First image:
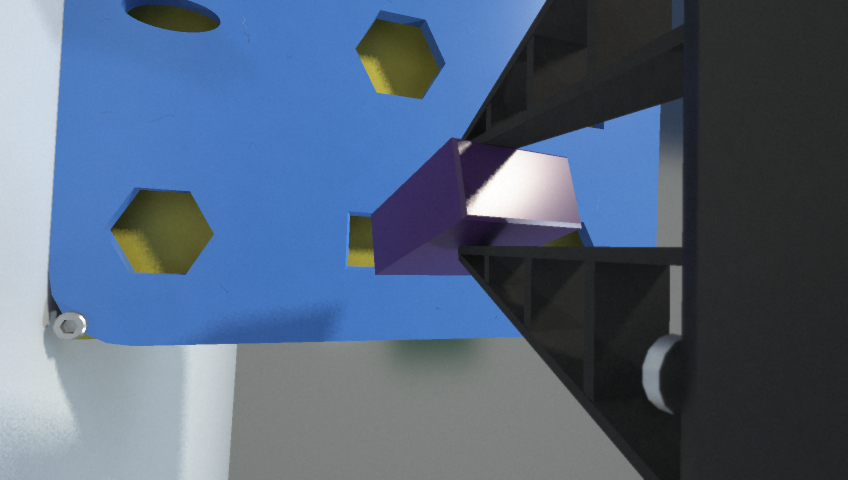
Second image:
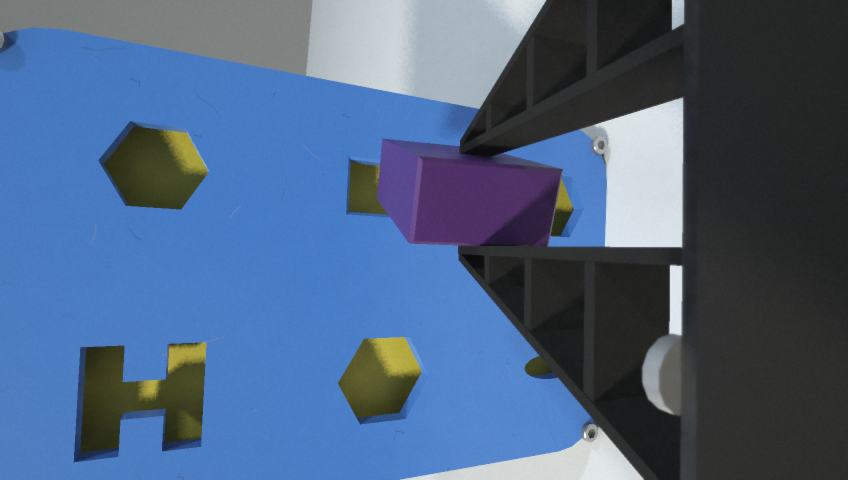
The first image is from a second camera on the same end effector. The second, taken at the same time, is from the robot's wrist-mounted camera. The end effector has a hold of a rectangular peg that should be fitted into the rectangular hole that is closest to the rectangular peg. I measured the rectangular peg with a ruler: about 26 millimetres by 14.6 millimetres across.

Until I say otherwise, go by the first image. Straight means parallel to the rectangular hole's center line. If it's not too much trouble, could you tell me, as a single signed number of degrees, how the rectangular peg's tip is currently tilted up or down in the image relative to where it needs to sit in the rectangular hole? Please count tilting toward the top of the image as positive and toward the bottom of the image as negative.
-17°

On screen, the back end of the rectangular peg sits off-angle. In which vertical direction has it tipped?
Up

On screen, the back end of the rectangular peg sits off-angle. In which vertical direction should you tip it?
Down

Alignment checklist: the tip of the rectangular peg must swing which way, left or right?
right

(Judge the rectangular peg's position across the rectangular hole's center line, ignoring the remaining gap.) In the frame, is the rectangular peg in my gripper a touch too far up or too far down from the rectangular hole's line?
down

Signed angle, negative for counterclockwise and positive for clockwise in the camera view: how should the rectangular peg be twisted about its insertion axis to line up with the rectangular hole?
2°

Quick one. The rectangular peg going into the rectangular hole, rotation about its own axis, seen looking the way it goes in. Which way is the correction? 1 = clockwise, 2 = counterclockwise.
1
